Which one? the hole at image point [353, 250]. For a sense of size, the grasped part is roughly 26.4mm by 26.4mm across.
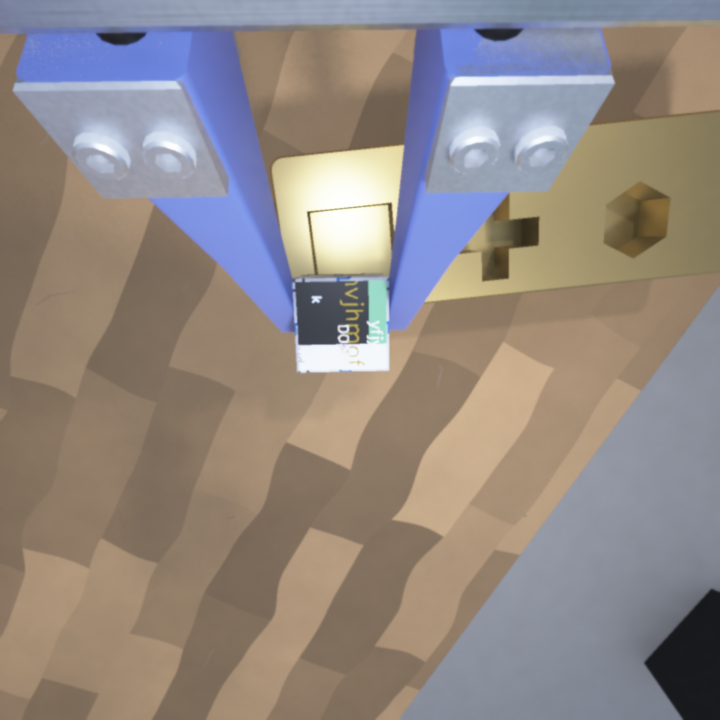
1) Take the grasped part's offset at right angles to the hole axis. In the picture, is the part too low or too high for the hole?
It's too low in the picture.

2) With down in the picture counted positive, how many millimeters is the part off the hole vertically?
20 mm

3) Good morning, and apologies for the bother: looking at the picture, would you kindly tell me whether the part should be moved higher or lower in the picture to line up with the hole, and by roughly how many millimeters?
Higher, by 20 mm

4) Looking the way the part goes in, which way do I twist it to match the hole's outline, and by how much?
Counterclockwise, 5°

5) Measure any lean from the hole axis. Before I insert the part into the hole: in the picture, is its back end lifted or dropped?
Lifted

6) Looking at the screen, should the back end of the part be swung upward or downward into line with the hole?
downward

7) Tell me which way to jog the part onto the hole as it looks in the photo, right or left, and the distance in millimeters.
Right, 4 millimeters

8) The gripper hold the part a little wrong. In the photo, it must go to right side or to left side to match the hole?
Right side
